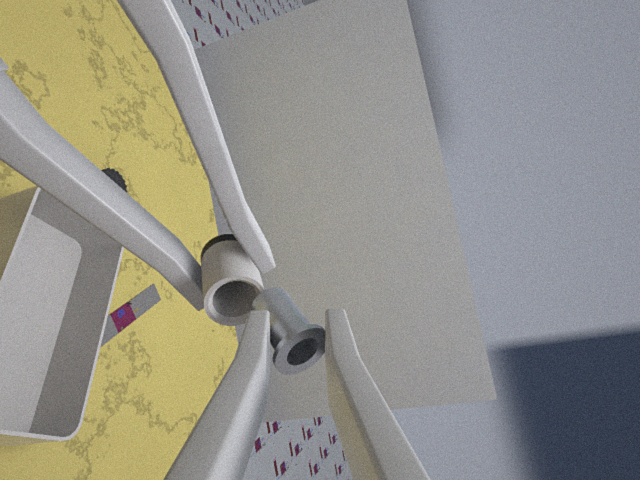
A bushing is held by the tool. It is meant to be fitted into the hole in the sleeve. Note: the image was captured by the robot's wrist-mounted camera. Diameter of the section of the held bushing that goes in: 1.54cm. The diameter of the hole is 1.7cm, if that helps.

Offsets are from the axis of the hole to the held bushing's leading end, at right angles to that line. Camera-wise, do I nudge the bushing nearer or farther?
nearer
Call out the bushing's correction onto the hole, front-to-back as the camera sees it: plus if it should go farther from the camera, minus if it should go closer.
-3.0 mm
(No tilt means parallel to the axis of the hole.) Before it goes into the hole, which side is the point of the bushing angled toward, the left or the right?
It's angled toward the left.
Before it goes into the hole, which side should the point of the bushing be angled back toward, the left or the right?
It should be angled back toward the right.
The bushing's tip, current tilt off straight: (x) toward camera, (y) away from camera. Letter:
x
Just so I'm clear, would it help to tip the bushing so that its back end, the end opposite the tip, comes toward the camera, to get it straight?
Yes
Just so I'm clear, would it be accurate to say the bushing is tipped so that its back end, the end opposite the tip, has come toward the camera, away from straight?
No
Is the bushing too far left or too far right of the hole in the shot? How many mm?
Right, 12.3 mm
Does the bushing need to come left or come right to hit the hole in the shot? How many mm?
Left, 12.3 mm
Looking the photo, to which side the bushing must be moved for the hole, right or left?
Left
